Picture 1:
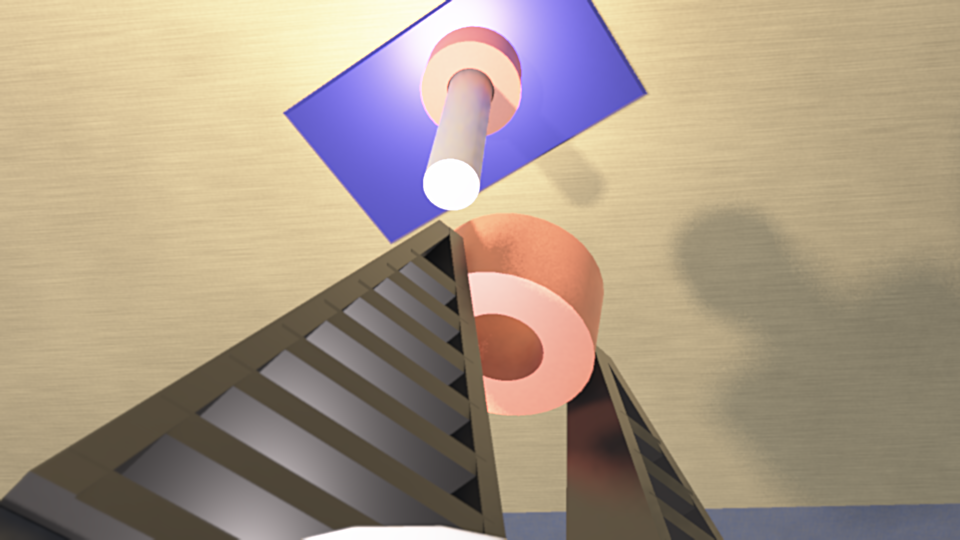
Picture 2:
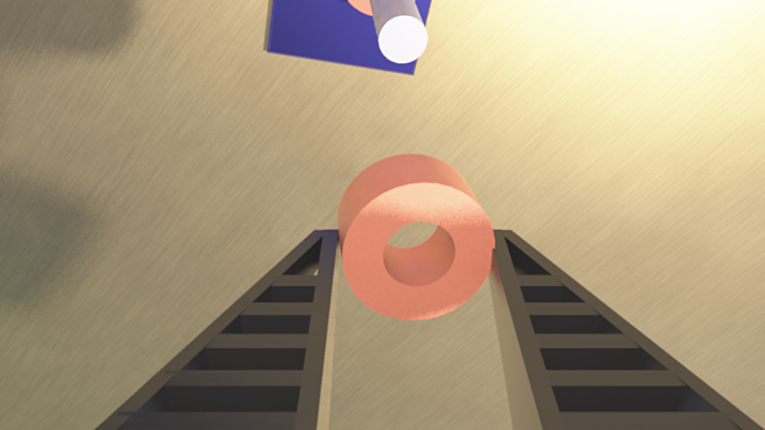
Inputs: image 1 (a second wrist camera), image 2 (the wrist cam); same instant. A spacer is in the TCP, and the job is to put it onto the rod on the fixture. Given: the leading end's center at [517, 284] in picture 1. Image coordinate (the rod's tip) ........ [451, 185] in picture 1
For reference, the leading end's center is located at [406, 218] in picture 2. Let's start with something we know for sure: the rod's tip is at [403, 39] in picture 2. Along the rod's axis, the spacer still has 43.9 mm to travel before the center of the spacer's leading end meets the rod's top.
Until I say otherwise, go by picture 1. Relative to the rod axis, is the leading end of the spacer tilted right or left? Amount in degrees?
Right, 8°
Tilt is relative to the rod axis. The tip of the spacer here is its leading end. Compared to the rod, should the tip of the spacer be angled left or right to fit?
Left.
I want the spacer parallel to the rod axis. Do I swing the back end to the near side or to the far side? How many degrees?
Near side, 7°
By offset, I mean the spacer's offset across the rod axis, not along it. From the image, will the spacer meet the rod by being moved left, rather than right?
Yes
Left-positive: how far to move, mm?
11.9 mm
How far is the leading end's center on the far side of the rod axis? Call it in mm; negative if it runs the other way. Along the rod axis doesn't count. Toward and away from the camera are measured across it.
-8.6
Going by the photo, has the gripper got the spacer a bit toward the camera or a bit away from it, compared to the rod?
A bit toward the camera, 8.6 mm.
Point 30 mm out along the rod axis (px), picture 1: [433, 272]
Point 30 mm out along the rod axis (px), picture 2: [423, 103]
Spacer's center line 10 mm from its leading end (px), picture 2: [416, 246]
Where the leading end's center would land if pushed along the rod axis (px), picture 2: [382, 103]
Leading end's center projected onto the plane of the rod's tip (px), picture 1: [523, 149]
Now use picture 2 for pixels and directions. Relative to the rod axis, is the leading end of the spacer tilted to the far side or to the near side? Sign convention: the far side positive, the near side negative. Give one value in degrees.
9
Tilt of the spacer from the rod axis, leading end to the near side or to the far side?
Far side
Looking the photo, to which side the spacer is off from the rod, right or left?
Left
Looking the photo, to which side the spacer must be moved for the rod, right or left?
Right
